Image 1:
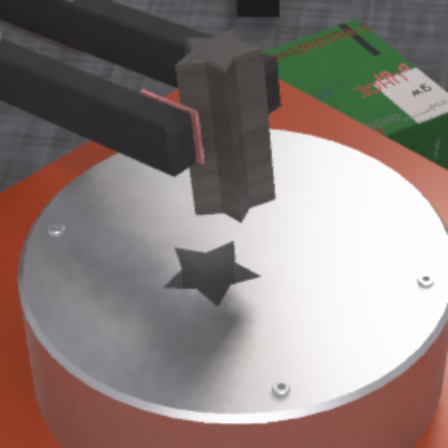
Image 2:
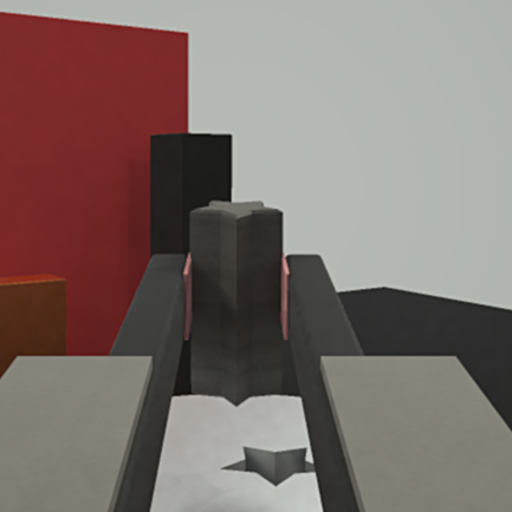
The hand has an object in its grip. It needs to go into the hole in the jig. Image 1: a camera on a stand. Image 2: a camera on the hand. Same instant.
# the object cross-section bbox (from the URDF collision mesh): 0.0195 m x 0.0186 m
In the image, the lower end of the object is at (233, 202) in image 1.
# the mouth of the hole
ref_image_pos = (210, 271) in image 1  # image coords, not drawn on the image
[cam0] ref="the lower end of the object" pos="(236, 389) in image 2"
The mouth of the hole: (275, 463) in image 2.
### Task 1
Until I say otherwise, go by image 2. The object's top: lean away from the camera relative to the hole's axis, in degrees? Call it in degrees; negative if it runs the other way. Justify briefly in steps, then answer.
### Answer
If it were straight, the object would be seen about 74° from end-on
It's seen about 67° from end-on
Its top leans 74 - 67 = 7° nearer to the camera, so its leading end points further from the camera
So: -7

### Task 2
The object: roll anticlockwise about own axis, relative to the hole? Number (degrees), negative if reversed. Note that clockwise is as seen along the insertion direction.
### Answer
+2
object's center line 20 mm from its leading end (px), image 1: (225, 130)
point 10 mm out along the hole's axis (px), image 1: (209, 240)
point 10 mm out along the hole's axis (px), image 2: (275, 418)
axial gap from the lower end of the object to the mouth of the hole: 16.4 mm
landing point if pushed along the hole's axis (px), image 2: (236, 463)
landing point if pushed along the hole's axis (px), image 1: (233, 253)
